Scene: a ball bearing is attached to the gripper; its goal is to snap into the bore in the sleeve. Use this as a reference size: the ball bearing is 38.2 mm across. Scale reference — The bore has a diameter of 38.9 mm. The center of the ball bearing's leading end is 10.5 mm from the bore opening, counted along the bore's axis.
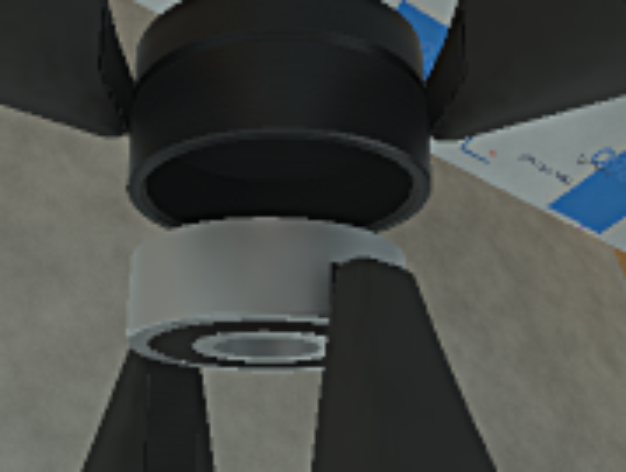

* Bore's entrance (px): (278, 200)
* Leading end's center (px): (267, 265)
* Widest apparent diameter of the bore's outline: 265 px
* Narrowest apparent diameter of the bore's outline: 102 px
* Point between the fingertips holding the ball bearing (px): (254, 301)
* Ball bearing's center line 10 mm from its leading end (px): (267, 335)
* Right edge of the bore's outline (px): (410, 200)
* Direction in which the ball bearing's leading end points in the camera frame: [0.01, -0.94, 0.33]
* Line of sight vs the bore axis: 68°
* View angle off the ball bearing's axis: 73°
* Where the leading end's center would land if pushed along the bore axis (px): (267, 197)
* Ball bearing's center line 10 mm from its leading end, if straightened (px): (267, 335)

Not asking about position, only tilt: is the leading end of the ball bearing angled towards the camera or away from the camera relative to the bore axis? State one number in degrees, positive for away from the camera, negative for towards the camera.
0

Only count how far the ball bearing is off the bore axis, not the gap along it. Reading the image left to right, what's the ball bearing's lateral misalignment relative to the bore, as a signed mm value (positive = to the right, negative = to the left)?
-1.5 mm

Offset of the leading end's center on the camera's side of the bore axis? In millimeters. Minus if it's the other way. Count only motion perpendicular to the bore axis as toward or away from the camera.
1.4
